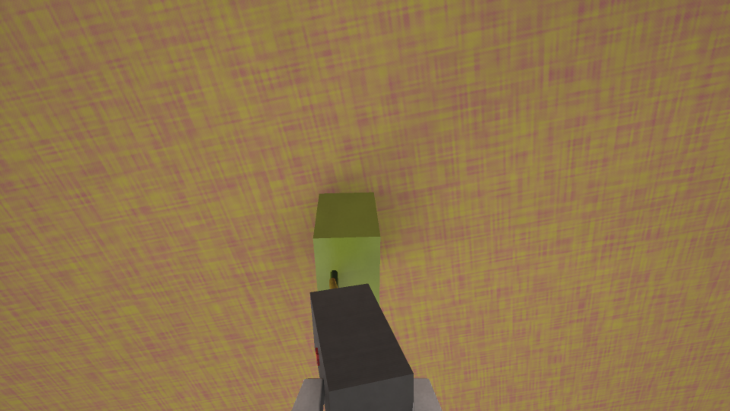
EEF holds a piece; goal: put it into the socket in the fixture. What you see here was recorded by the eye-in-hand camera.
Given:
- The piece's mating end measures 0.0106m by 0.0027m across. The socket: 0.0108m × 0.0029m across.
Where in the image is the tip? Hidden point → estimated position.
(332, 288)

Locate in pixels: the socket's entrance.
(334, 280)

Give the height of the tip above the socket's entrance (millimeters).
3.0

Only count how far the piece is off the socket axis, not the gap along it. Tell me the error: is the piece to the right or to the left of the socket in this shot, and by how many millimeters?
To the left, 0.7 millimeters

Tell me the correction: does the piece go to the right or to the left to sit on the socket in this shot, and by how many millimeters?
To the right, 0.7 millimeters

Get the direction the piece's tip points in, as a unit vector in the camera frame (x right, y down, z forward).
[-0.24, -0.28, 0.93]

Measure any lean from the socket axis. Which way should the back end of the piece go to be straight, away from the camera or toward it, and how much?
Away from the camera, 12.2 degrees.

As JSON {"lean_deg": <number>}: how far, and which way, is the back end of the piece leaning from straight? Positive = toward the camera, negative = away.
{"lean_deg": 12.2}

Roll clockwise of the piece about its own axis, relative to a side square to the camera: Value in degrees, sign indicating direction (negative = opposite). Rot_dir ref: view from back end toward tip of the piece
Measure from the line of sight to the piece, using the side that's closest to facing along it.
11.8

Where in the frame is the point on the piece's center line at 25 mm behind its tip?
(343, 322)

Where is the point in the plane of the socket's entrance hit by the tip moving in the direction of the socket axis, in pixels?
(332, 283)

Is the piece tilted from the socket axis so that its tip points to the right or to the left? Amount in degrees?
10.2° left

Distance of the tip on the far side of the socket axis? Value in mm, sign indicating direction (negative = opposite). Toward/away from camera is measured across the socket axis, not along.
1.8

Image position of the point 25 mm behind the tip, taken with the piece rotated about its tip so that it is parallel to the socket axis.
(330, 334)
